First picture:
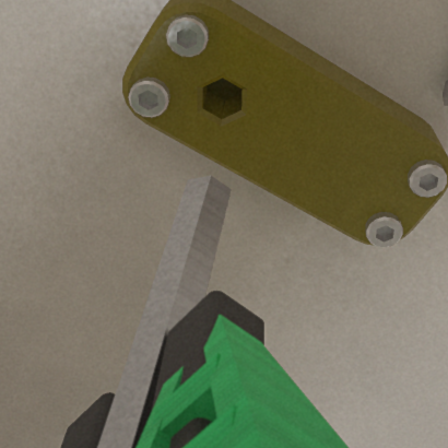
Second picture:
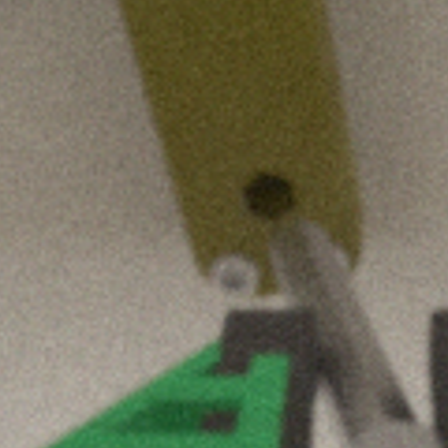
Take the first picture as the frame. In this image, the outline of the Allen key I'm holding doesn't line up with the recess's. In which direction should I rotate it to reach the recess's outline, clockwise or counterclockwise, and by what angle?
Counterclockwise, 9°.
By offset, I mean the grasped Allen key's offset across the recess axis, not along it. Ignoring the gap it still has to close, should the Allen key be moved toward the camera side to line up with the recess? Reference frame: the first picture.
Yes
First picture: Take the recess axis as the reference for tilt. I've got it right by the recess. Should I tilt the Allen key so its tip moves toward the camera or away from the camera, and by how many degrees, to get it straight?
Tip away from the camera, 14°
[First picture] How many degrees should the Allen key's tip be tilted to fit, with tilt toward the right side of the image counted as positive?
-4°
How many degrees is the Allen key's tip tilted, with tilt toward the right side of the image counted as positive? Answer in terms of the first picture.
4°
